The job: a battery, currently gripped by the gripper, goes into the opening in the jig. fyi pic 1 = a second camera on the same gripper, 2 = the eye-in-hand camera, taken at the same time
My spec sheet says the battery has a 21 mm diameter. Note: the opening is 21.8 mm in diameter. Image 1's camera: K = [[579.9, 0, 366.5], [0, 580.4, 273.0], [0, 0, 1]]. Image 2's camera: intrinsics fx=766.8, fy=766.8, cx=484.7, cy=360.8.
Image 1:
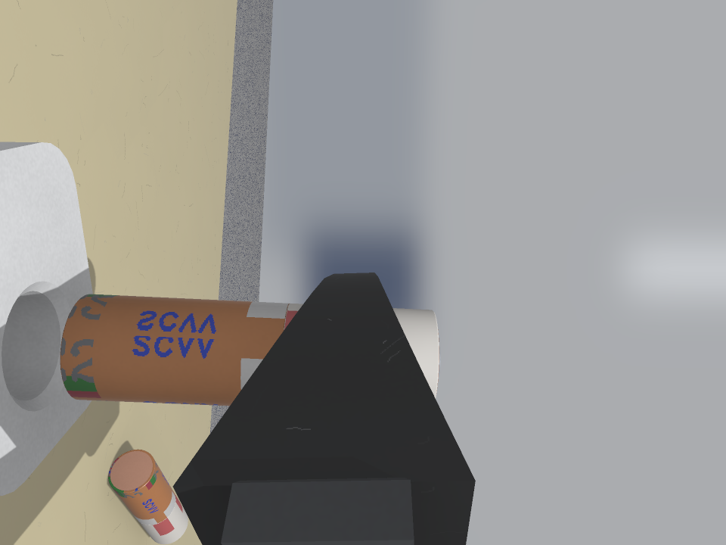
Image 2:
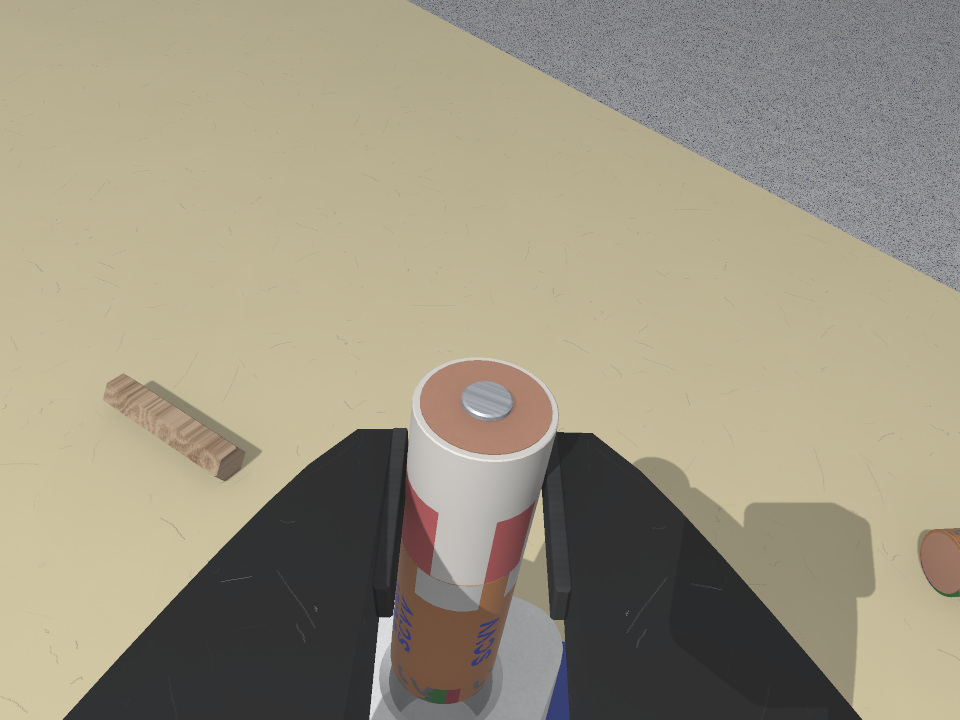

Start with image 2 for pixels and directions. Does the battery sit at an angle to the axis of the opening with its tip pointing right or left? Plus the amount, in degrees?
3.1 degrees left
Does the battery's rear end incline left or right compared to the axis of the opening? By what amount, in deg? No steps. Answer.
3.1 degrees right
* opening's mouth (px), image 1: (42, 345)
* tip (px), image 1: (84, 346)
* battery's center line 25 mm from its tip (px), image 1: (210, 351)
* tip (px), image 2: (442, 653)
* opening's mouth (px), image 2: (441, 673)
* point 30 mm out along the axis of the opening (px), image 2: (446, 593)
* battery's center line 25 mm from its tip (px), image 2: (455, 583)
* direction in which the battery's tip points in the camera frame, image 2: [-0.12, 0.75, 0.65]
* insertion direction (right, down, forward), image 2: [-0.07, 0.76, 0.65]
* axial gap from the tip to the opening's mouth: 8.6 mm
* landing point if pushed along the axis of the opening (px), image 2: (441, 674)
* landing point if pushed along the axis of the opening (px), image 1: (41, 345)
